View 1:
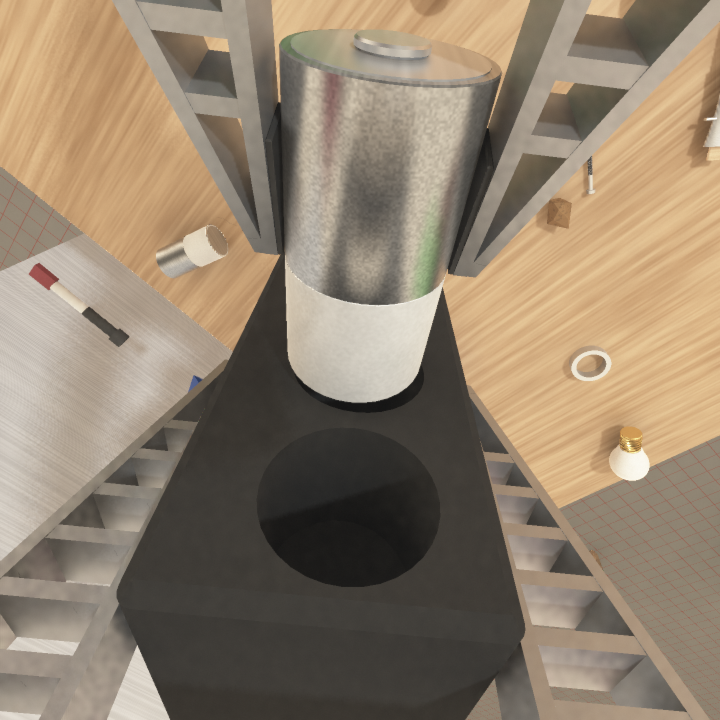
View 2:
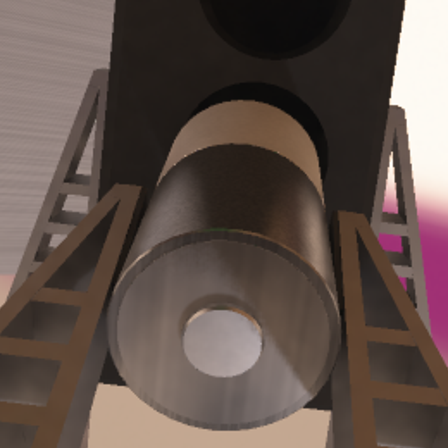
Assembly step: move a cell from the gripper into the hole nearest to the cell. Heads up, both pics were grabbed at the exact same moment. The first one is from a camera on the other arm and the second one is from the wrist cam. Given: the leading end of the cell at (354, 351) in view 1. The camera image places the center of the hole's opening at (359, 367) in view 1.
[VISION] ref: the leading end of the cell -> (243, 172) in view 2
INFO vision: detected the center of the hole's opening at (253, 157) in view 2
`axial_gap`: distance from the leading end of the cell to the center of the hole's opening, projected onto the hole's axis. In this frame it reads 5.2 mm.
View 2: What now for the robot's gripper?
Tilt the cell's rear end 9.6° toward the top of the picture, pivoting on its tip. Shift the cell 1.5 mm to the right and 1.7 mm toward the top of the picture. Then push it straight in.
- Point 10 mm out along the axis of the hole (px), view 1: (364, 326)
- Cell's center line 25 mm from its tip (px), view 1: (368, 239)
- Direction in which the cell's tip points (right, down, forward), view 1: [-0.09, 0.71, 0.69]
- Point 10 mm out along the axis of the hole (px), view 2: (251, 168)
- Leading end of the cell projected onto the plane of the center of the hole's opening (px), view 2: (244, 166)
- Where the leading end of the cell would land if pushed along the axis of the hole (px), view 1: (352, 371)
